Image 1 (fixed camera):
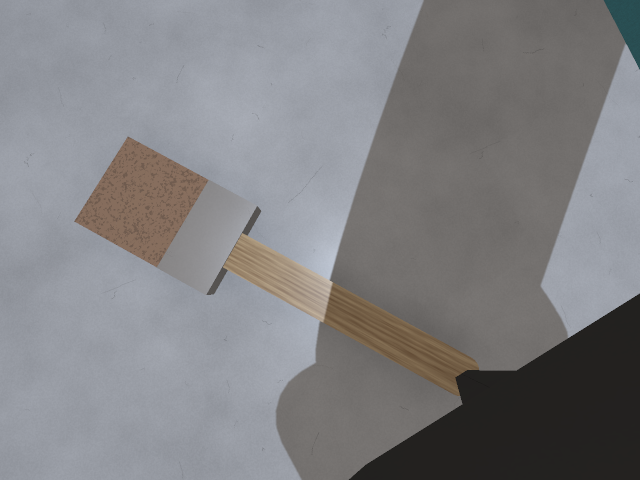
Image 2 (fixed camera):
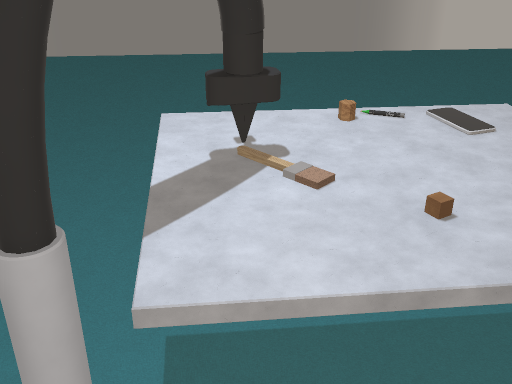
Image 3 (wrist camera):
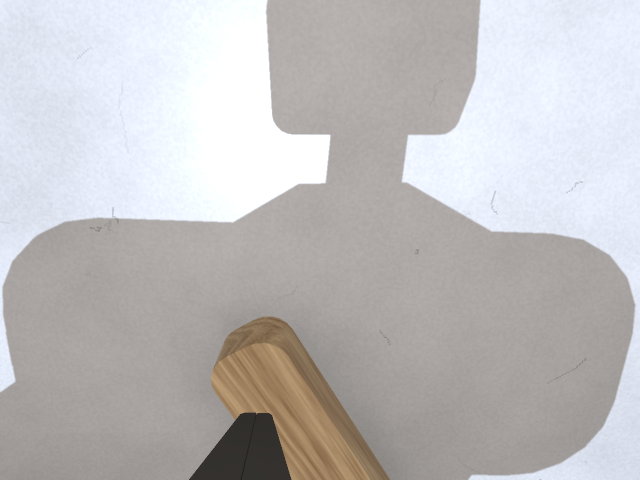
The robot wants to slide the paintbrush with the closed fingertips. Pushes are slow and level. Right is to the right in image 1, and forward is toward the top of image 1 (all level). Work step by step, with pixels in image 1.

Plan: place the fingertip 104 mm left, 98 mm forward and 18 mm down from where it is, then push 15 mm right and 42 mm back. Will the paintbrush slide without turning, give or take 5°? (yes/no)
Center of mass: (245, 256)
Path: (230, 164) to (259, 248)
Looking along the push, its line passes 7 mm left of the center of mass.
The fingertip meets that side 48° from head-on, so it slides along it, and the force ends up near the center of mass.
Answer: yes
